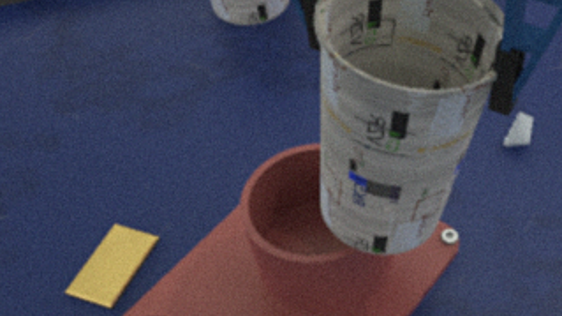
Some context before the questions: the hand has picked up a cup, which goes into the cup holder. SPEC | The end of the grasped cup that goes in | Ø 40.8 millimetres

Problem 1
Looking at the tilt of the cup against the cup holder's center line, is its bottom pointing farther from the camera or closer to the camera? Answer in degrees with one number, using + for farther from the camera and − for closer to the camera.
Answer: +1

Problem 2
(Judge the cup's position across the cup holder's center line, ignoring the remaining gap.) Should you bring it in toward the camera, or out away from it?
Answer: Out away from it

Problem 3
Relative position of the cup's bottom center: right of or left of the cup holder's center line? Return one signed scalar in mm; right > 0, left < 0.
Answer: +22

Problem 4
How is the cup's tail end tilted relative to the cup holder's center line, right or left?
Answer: Right
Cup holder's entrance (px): [316, 199]
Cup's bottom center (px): [380, 204]
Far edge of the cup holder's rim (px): [312, 149]
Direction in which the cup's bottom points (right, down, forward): [-0.15, 0.55, 0.82]
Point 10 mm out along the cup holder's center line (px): [313, 180]
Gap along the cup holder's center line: 3 mm
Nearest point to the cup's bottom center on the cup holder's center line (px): [315, 193]
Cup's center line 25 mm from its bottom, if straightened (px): [378, 153]
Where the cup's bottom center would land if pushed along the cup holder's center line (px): [381, 210]
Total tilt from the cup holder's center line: 9°
